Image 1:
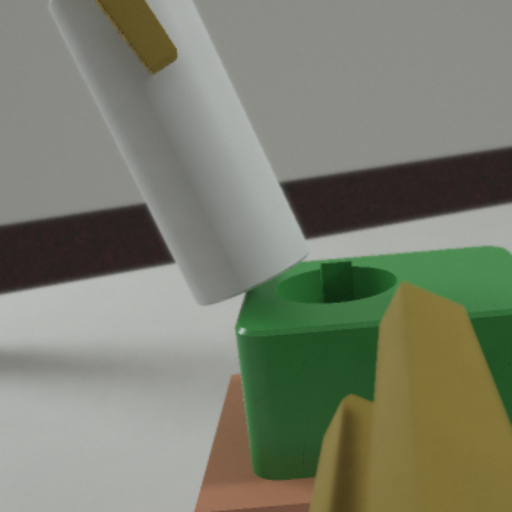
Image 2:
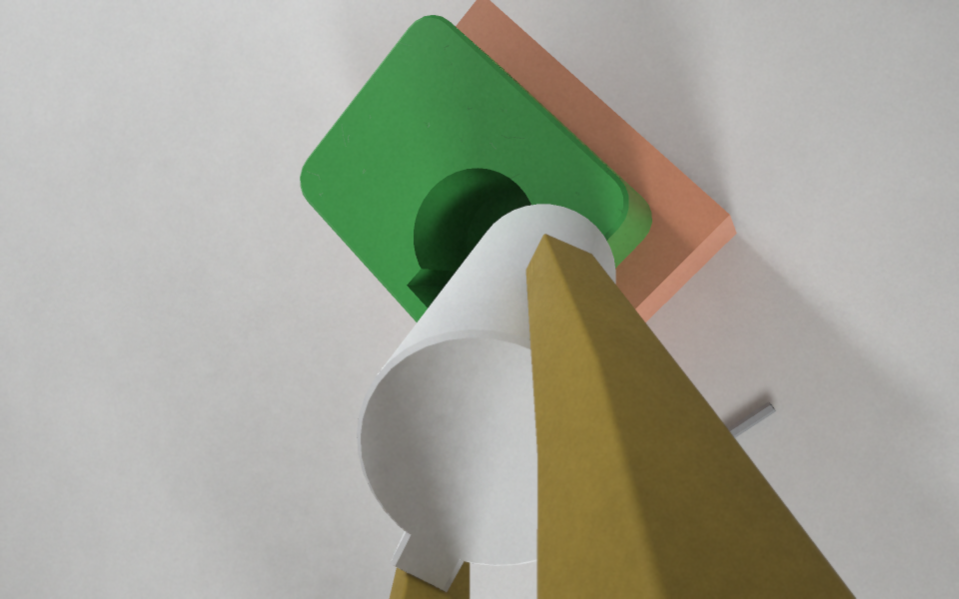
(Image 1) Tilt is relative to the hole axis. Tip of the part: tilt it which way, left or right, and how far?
19.2° to the left
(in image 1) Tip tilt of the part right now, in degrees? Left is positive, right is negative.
-19.2°
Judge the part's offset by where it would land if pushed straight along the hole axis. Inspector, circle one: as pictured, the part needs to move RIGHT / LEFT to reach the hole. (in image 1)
Right
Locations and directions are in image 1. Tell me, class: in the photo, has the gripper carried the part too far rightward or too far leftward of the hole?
It has carried it too far leftward.
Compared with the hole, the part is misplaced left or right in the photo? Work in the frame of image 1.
Left
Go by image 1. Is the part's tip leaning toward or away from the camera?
It's leaning toward the camera.
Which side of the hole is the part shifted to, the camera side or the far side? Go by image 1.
The camera side, 6 mm.
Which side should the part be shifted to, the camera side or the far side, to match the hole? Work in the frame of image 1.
The far side, 6 mm.
